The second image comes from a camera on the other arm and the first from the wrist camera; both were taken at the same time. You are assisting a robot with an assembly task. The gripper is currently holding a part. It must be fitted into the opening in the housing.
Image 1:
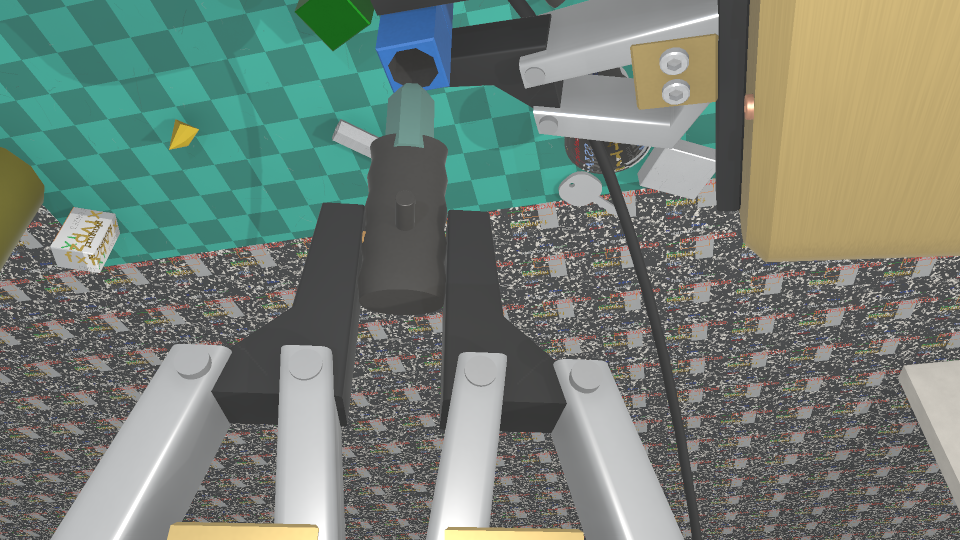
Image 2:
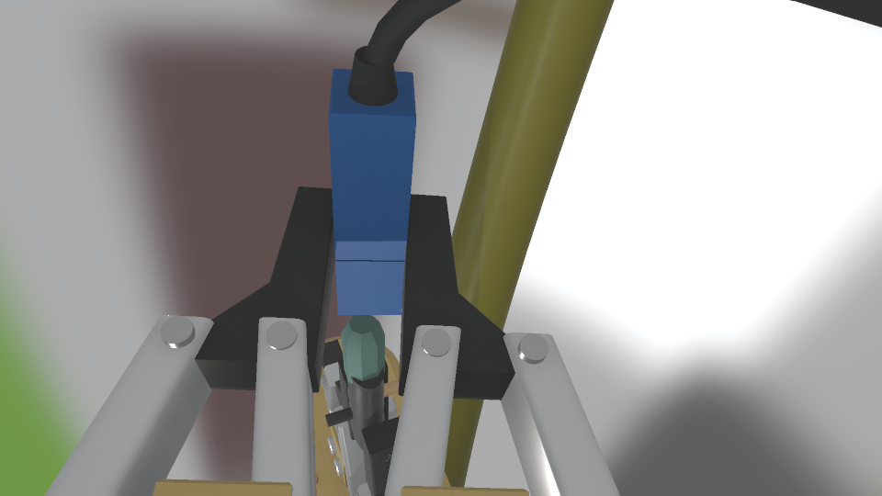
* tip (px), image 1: (411, 94)
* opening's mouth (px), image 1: (413, 69)
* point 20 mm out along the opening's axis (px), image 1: (406, 135)
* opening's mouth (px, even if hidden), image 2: (369, 291)
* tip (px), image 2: (362, 323)
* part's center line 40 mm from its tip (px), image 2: (366, 415)
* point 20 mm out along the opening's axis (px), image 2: (369, 346)
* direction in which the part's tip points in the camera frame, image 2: [0.06, -0.69, -0.72]
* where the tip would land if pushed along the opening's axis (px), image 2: (362, 294)
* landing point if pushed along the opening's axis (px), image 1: (415, 62)
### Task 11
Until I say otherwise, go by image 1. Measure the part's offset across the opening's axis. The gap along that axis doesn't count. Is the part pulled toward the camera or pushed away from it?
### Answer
pulled
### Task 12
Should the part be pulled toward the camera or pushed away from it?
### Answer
pushed
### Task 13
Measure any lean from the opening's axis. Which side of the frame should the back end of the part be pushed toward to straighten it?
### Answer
Left
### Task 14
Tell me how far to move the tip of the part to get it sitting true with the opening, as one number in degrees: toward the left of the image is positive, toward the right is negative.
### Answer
-2°
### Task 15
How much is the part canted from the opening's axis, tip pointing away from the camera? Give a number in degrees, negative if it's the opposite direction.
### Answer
-1
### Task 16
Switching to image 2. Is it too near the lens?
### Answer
Yes
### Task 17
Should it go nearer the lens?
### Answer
No
